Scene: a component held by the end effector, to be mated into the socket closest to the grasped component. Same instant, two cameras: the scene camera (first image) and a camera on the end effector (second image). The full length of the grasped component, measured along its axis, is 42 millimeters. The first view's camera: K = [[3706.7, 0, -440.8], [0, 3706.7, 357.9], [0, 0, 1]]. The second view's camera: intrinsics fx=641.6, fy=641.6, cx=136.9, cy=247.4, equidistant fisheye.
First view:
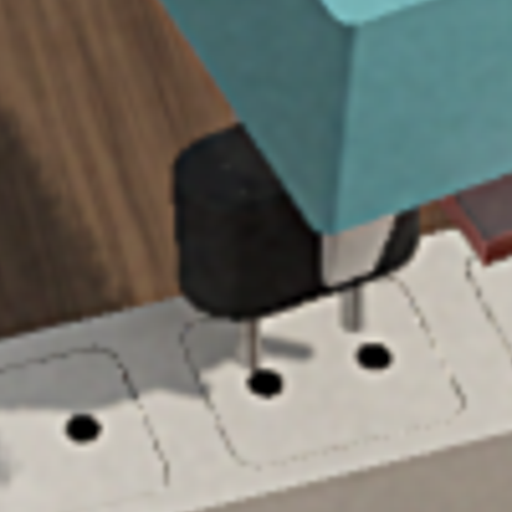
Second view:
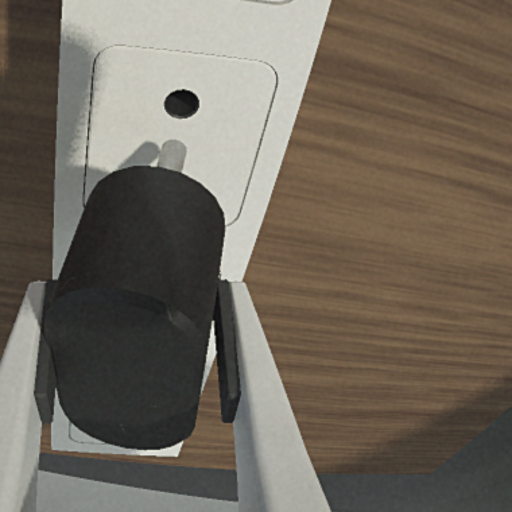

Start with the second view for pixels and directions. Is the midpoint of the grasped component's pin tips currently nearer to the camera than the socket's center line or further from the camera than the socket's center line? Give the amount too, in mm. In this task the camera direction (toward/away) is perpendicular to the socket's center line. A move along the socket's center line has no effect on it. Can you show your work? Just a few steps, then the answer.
The second view: tip at (172, 189), socket at (174, 146)
The first view: tip at (302, 345), socket at (319, 370)
Let g be the gap along the axis, d the offset away from the second view's camera, and s the offset to the right in the second view
s ≈ -0.8 mm
In the second view it looks 7.7 mm out along the axis: 0.6 g + 0.8 d = 7.7
In the first view it looks 3.6 mm out along the axis: 0.63 g - 0.48 d - 0.61 s = 3.6
Solving: g = 7.8 mm, d = 3.8 mm
Answer: 3.8 mm further
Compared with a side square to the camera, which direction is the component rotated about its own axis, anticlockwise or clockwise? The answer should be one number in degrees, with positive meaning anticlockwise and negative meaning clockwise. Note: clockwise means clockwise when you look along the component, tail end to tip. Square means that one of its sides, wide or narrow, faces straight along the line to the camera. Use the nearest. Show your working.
Across its tip, its midline runs from (161, 187) to (184, 190)
Square to the camera, that would run from (161, 186) to (183, 192)
So it's rolled about 8° anticlockwise
Answer: 8
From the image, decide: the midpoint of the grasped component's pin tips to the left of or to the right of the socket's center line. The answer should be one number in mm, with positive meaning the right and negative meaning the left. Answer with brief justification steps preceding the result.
Tip at (172, 189), socket at (174, 146)
Gap along the axis ≈ 7.9 mm
Pushed straight in, it lands at (170, 162)
Its miss has a component of 4.1 px to the left
Scale that way ≈ 5.31 px/mm
Offset = 4.1 / 5.31 = 0.8 mm
Answer: -0.8
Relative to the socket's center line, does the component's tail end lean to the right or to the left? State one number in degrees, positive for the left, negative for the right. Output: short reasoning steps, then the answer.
Tip at (172, 189)
30 mm back along its center line: (140, 320)
If it were straight, that would be at (180, 322)
The difference has a component of 40.1 px to the left
At about 6.71 px/mm, that's 40.1 / 6.71 = 6.0 mm
Its tail end leans asin(6.0 / 30) = 12° that way, so its tip points to the right
Answer: 12
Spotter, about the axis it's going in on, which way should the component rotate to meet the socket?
Clockwise
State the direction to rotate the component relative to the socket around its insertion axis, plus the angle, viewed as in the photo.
clockwise, 6°
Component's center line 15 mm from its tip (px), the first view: (299, 276)
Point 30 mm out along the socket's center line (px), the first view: (334, 254)
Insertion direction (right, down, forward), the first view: [0.08, 0.62, 0.78]
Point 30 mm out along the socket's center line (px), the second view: (182, 265)
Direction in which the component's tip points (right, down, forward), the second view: [0.20, -0.71, 0.67]
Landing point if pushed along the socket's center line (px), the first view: (298, 375)
